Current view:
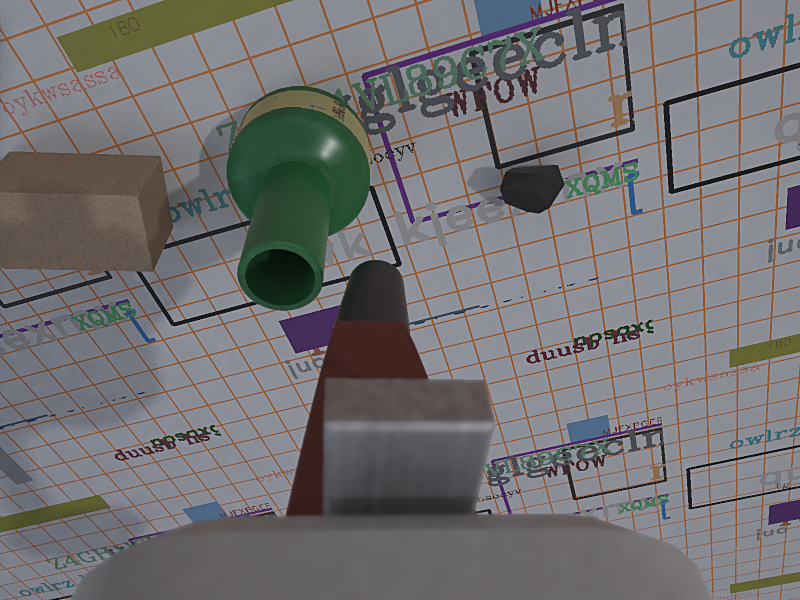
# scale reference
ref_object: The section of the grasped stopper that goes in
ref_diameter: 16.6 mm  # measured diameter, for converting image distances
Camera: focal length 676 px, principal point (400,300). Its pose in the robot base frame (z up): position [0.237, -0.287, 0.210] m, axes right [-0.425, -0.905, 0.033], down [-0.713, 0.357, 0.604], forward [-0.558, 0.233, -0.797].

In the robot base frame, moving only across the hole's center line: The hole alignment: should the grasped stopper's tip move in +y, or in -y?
+y

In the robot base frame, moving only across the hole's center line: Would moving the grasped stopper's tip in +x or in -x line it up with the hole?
+x

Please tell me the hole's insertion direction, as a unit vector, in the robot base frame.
[0.00, 0.00, -1.00]

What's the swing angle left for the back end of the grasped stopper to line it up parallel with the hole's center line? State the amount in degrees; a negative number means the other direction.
-4

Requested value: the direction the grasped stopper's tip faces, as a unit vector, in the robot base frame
[-0.15, 0.02, -0.99]

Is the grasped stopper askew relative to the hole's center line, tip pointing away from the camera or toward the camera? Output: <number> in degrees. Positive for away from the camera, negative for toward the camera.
8

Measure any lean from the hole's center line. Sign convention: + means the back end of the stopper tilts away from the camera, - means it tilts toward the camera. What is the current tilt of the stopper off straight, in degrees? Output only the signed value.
-8
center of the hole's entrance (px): (280,278)
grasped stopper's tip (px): (376,284)
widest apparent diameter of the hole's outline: 70 px
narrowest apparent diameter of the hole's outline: 56 px
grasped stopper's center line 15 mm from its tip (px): (373,315)
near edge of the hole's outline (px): (281,249)
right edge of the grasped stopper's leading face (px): (403,288)
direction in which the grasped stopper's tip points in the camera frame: [0.01, -0.48, 0.88]
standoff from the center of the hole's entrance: 1 mm
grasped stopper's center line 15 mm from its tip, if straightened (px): (376,323)
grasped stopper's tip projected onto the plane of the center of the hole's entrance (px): (376,281)
